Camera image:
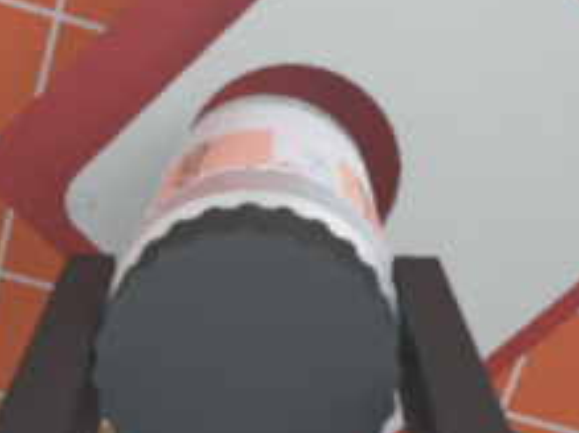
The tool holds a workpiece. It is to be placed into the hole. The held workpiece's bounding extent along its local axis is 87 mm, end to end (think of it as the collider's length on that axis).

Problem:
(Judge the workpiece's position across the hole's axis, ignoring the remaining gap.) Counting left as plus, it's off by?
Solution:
5 mm
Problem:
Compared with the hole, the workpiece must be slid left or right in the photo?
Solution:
Right
